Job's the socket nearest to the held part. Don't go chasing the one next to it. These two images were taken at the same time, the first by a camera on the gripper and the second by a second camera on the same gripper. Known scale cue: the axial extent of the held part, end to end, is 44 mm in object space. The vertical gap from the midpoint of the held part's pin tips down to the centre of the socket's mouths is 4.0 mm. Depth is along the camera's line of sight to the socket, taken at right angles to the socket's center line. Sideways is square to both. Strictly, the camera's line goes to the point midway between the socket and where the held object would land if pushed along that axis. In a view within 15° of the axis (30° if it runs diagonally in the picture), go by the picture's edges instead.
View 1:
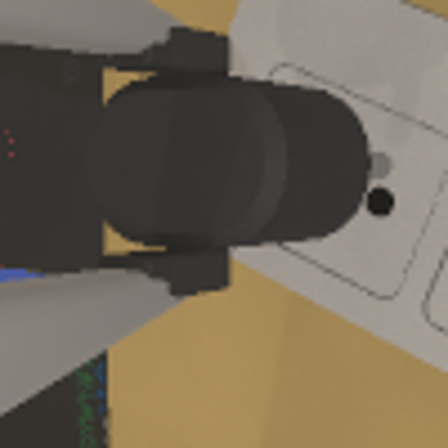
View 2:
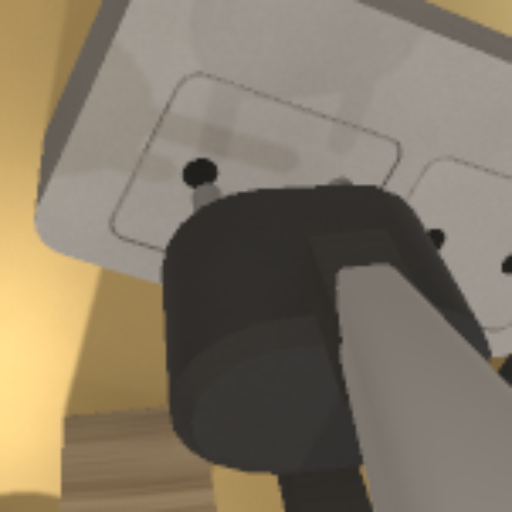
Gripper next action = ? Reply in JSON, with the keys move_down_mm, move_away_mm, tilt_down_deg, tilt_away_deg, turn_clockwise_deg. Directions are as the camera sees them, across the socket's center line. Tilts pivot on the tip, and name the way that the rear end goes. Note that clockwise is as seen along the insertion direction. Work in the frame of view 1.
{"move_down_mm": 2.3, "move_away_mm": 1.4, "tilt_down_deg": 1, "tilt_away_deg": -2, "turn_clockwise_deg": 23}
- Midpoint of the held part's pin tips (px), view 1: (329, 165)
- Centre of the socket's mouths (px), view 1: (332, 179)
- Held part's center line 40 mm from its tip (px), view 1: (187, 161)
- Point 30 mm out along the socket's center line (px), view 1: (242, 183)
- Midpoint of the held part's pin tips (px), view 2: (273, 192)
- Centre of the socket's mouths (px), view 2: (258, 192)
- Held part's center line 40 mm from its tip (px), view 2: (332, 385)
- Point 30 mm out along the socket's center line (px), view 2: (303, 323)
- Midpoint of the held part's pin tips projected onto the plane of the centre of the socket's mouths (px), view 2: (268, 178)
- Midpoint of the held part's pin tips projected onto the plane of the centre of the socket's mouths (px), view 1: (339, 165)
